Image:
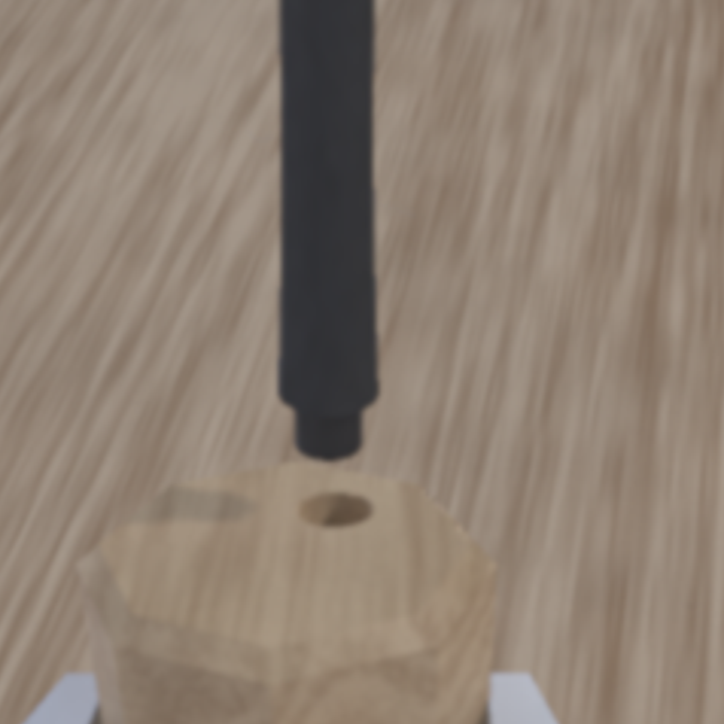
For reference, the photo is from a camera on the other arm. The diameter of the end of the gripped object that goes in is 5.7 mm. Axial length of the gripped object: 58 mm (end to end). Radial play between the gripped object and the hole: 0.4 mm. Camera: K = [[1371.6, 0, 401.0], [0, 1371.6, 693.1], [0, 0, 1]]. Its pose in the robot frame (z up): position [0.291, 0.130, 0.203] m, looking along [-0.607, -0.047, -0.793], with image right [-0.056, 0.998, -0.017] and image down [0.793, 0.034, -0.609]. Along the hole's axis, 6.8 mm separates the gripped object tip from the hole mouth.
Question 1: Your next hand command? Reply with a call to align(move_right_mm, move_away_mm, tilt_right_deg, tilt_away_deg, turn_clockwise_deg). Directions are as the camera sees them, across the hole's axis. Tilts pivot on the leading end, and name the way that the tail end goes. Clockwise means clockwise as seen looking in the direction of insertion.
align(0.4, 1.8, -2, 5, 0)
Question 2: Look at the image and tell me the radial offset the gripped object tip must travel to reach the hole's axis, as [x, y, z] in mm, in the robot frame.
[-1.7, 0.2, -0.5]
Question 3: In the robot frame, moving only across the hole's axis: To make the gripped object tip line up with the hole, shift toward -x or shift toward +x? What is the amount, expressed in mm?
1.7 mm -x
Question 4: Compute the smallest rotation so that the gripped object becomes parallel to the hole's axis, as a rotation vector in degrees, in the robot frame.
[2, -5, 1]
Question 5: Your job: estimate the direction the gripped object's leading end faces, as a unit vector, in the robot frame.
[0.21, -0.04, -0.98]
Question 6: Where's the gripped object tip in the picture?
(328, 444)
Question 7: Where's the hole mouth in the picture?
(335, 508)
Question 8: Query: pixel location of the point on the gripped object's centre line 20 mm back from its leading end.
(327, 202)
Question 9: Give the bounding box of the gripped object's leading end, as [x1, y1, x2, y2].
[293, 427, 363, 462]
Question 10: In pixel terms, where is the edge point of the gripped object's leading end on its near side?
(328, 462)
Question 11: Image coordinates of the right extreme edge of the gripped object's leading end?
(363, 444)
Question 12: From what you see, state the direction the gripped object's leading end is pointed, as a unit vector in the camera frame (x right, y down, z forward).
[-0.03, 0.76, 0.65]
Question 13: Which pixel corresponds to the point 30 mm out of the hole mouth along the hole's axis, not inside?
(323, 142)
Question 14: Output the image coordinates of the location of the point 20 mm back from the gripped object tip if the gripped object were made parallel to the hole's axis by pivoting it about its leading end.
(320, 193)
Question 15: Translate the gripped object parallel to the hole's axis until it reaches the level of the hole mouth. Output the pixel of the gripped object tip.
(331, 518)
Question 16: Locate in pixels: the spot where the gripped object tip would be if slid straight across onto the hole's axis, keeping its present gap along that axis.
(333, 435)
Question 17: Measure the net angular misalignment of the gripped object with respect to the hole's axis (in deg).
5.4
